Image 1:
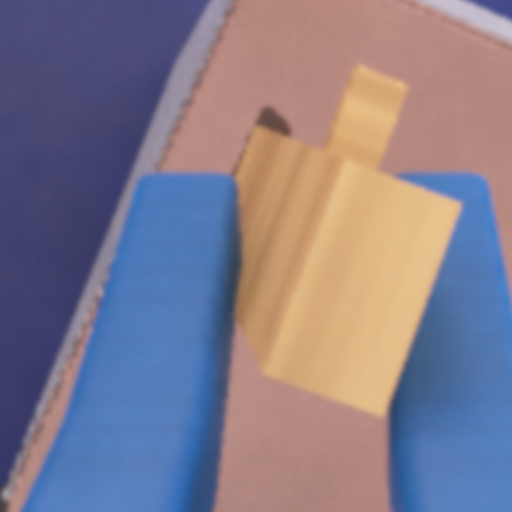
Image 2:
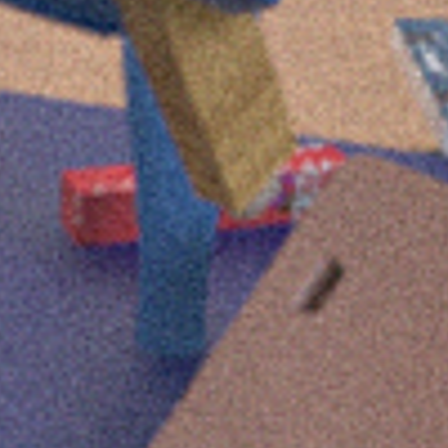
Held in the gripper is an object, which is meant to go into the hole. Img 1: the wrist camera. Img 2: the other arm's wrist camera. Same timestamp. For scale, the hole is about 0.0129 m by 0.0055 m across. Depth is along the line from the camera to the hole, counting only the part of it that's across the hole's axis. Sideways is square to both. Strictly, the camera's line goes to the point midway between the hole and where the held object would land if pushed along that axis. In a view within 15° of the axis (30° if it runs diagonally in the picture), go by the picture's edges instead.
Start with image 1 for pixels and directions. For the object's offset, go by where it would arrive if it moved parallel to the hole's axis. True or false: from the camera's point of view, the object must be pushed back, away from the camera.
True

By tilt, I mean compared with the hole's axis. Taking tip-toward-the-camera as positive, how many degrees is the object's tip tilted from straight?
-15 degrees

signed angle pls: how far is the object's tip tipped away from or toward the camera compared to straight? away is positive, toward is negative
+15°

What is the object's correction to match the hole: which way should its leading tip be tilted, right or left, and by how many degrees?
Right, 6 degrees

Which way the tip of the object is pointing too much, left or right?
It points too much to the left.

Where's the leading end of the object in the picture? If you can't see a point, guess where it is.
(260, 199)

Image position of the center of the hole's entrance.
(262, 151)

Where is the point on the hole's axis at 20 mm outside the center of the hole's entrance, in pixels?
(263, 196)

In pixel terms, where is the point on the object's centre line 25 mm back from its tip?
(283, 218)

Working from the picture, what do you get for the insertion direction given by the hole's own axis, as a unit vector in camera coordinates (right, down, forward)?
[-0.08, -0.20, 0.98]

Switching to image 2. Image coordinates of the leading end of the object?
(259, 201)

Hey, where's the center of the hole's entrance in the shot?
(320, 287)

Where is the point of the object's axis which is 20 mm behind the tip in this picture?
(228, 118)

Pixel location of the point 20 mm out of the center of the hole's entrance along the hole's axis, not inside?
(278, 238)

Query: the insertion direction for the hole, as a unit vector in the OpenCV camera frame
[0.47, 0.42, 0.78]

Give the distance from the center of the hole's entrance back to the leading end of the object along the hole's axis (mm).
28.7 mm

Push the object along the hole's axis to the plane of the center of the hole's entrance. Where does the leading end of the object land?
(321, 274)

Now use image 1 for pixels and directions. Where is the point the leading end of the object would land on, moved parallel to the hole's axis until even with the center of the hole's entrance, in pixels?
(259, 133)

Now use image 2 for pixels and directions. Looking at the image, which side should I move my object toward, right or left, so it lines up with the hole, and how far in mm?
Left, 1.7 mm

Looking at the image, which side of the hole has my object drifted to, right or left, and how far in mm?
Right, 1.7 mm
